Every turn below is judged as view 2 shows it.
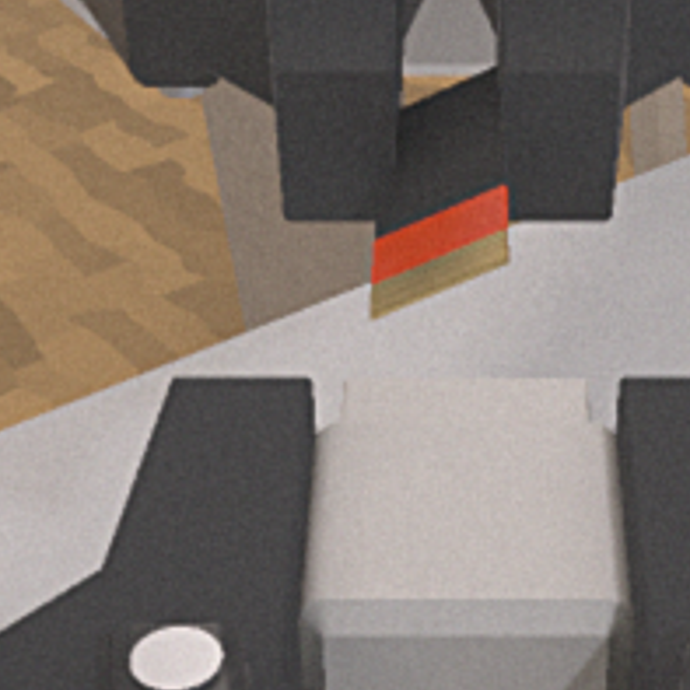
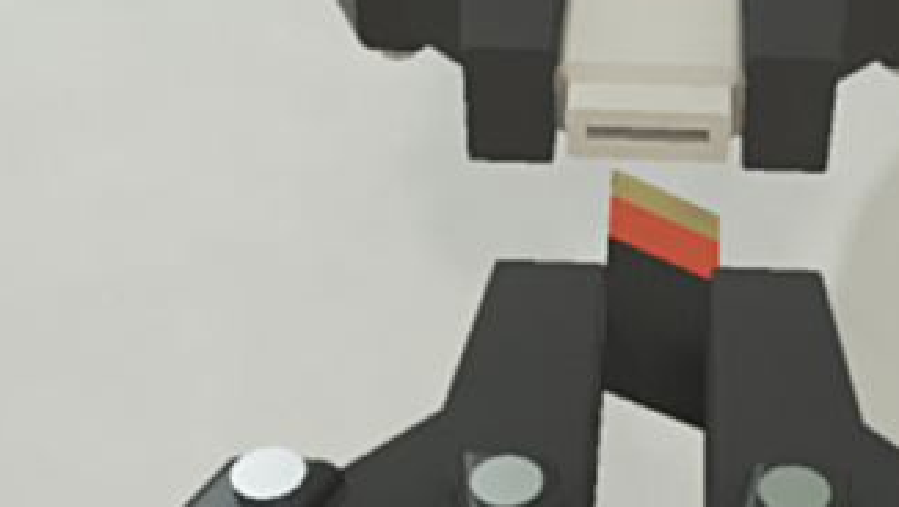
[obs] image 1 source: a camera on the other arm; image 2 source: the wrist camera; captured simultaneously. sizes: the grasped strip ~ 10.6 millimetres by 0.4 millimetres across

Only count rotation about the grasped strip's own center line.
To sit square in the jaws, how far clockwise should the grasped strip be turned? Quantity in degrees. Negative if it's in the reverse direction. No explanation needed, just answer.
-26

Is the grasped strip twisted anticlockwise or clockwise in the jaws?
clockwise

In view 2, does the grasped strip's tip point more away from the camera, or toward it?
away
